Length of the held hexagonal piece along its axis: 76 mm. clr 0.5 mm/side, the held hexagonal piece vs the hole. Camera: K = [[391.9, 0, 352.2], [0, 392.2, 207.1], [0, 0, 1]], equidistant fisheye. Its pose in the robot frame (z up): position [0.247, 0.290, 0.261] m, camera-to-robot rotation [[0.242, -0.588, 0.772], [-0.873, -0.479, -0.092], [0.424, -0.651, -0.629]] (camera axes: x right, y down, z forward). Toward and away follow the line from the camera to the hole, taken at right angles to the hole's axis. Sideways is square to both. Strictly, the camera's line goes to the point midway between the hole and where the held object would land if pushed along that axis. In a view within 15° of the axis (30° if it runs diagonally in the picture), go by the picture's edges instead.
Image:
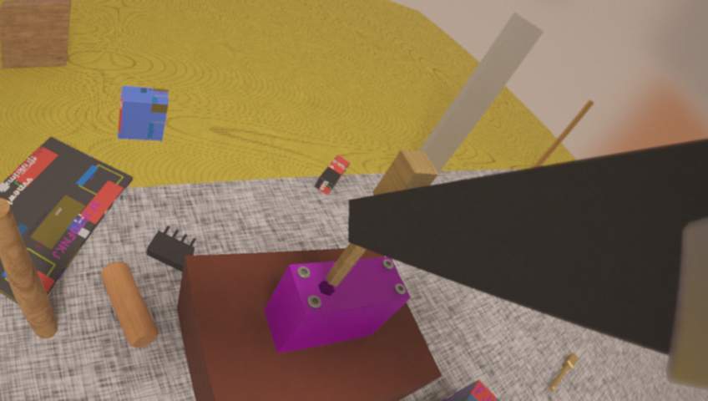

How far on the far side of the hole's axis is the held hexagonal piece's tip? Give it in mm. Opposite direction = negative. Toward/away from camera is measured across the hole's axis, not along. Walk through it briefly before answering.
Lower end at [333, 279], hole at [326, 288]
Gap along the axis ≈ 8.0 mm
Pushed straight in, it lands at [326, 288]
Its miss has a component of 0.3 px closer to the camera
Scale that way ≈ 1.62 px/mm
Offset = 0.3 / 1.62 = 0.2 mm
Answer: -0.2
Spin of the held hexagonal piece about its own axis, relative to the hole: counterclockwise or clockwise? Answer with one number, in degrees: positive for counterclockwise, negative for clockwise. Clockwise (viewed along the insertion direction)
0
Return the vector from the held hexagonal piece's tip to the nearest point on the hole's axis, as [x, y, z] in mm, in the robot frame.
[0.2, 0.2, 0.0]
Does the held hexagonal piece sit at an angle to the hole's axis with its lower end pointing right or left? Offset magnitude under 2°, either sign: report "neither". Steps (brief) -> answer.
Lower end at [333, 279]
50 mm back along its center line: [385, 209]
If it were straight, that would be at [385, 209]
The difference has a component of 0.1 px right
At about 2.65 px/mm, that's 0.1 / 2.65 = 0.0 mm
Its top leans asin(0.0 / 50) = 0° that way
Answer: neither
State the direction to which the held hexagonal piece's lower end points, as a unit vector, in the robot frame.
[0.00, 0.00, -1.00]
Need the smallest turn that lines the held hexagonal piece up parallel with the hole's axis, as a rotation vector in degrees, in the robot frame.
[0, 0, 0]
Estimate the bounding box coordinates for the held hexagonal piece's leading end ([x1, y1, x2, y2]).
[326, 274, 339, 285]
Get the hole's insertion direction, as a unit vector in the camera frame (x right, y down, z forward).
[-0.42, 0.65, 0.63]
